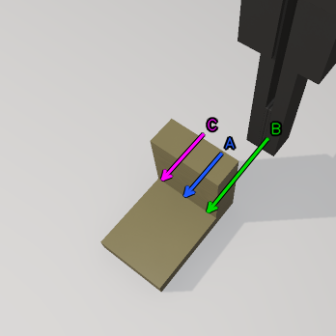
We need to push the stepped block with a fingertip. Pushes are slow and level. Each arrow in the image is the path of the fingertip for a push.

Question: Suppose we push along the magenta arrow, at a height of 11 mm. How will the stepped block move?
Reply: It slides, and turns counterclockwise by about 20° (seen from above).
